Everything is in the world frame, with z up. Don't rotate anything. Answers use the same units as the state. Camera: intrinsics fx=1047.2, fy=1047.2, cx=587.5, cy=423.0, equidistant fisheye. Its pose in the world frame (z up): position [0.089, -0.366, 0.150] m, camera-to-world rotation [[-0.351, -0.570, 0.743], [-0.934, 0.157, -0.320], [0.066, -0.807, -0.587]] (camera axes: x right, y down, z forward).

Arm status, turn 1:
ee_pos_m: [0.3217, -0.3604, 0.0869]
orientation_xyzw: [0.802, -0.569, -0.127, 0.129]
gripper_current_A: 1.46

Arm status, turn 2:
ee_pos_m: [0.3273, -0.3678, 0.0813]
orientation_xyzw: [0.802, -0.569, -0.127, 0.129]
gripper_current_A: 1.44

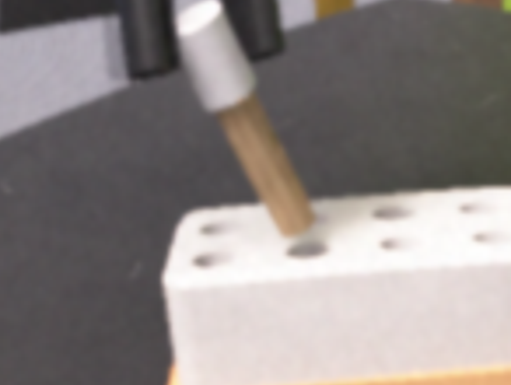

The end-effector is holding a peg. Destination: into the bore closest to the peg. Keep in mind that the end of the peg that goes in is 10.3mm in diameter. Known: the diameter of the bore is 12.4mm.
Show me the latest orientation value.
[0.802, -0.569, -0.127, 0.129]
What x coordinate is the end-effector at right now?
0.3273 m
